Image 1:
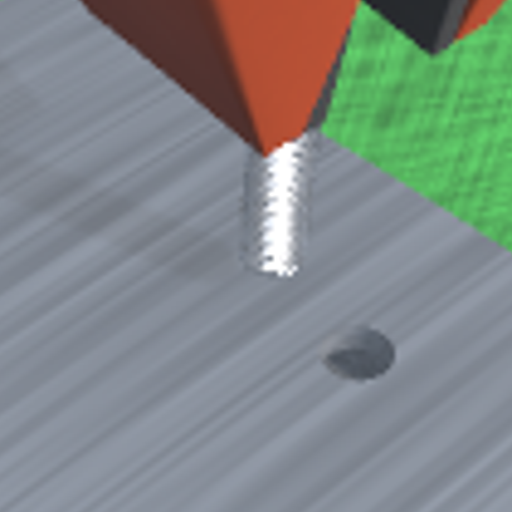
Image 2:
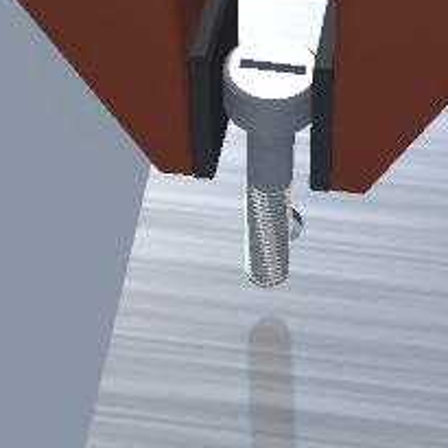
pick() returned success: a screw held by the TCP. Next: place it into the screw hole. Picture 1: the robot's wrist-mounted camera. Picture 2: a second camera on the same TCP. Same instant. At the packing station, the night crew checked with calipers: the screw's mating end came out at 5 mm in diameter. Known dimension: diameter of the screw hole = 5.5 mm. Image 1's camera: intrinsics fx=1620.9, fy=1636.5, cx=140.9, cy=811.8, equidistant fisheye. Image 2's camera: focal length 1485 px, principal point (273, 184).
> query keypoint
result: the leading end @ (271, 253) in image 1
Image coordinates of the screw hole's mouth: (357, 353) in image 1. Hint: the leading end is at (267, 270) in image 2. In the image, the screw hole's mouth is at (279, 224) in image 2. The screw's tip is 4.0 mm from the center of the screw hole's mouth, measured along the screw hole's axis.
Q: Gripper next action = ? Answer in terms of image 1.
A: Swing the screw's rear end 3.9 degrees to the left and 6.3 degrees away from the viewer, pivoting on its leading end. Shift the screw 6.4 mm to the right and 5.9 mm toward the viewer. Then guide it straight in.
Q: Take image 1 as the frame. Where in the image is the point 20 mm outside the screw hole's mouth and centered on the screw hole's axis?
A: (369, 137)
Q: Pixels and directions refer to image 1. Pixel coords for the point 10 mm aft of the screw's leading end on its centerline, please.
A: (281, 158)
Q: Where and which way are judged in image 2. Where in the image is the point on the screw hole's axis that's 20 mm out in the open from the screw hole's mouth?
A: (274, 125)
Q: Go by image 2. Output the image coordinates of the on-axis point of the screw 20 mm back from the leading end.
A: (270, 153)
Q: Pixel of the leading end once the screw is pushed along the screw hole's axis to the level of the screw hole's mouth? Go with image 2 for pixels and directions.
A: (268, 288)
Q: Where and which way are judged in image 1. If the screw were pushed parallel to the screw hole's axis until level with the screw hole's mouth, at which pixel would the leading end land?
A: (271, 292)
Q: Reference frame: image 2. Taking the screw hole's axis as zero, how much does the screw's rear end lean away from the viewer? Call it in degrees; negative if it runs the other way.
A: 6.6
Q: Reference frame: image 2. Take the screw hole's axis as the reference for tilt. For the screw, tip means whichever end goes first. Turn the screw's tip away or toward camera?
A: away
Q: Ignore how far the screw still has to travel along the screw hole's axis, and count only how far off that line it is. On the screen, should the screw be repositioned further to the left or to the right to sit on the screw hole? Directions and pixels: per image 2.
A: It should be repositioned further to the right.
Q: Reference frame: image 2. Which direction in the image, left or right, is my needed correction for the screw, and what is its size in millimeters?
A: Right, 1.8 mm
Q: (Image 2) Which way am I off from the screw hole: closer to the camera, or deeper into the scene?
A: Closer to the camera.
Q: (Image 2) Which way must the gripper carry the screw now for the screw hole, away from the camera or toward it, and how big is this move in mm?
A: Away from the camera, 8.6 mm.
